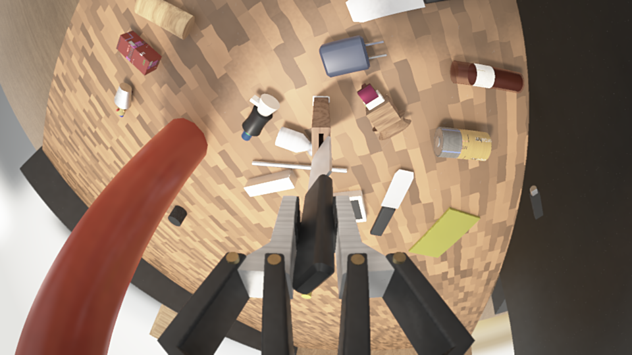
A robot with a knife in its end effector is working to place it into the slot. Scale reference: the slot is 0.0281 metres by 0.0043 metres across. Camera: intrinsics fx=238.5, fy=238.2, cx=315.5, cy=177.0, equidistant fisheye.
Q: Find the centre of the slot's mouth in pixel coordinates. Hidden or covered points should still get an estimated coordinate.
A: (321, 147)

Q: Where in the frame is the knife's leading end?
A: (321, 145)

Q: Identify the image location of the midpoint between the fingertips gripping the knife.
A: (316, 212)

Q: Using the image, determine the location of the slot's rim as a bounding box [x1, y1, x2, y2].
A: [318, 133, 323, 160]

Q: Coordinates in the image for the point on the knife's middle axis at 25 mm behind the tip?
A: (320, 157)

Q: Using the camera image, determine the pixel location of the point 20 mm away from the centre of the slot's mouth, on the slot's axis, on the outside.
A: (321, 161)

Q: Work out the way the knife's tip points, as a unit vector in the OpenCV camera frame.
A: [0.05, -0.48, 0.88]

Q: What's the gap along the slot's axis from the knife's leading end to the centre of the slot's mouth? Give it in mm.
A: 2 mm

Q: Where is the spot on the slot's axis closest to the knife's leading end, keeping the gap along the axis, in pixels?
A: (321, 148)

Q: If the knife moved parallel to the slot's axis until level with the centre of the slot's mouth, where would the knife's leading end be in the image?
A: (321, 144)

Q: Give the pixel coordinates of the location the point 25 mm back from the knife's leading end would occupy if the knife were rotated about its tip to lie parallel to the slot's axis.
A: (321, 163)

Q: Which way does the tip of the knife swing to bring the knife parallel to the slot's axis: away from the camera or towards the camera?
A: Towards

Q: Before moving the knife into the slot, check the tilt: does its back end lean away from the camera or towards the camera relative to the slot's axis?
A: Towards

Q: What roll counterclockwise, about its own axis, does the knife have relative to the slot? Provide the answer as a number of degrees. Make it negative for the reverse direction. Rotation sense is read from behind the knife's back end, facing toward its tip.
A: -32.5

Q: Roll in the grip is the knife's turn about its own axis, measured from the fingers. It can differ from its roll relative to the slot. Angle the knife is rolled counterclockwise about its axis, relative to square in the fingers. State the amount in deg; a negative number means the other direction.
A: -32.4

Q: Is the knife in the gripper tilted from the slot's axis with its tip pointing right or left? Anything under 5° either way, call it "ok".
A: ok

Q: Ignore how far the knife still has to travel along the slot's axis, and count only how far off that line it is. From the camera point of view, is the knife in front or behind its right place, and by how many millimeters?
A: In front, 3 mm

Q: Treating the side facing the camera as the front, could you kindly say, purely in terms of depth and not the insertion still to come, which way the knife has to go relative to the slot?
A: Toward the back
